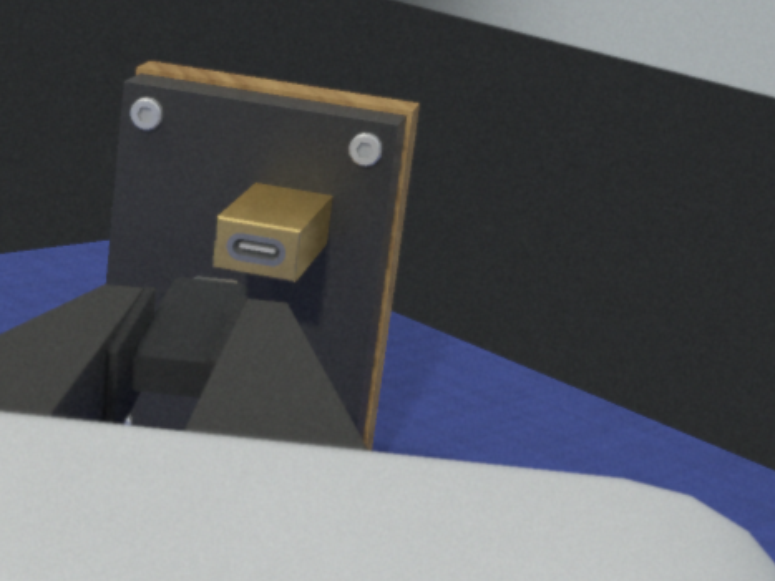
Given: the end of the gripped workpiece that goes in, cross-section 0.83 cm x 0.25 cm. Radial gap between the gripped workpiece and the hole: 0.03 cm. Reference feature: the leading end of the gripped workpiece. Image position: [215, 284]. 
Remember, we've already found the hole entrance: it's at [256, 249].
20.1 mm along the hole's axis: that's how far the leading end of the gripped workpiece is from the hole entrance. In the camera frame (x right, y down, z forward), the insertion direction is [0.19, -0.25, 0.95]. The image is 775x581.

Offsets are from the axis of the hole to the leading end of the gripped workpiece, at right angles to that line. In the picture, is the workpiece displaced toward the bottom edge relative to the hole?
Yes
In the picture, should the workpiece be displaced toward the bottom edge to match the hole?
No
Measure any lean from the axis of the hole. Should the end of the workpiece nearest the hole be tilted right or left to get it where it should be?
right
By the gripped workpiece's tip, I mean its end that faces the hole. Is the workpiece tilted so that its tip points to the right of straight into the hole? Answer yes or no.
no
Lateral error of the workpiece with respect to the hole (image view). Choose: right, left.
Left
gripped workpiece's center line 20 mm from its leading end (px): [198, 319]
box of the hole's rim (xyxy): [232, 238, 279, 260]
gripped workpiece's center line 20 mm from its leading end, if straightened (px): [183, 317]
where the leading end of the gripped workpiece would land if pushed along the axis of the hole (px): [244, 255]
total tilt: 7 degrees
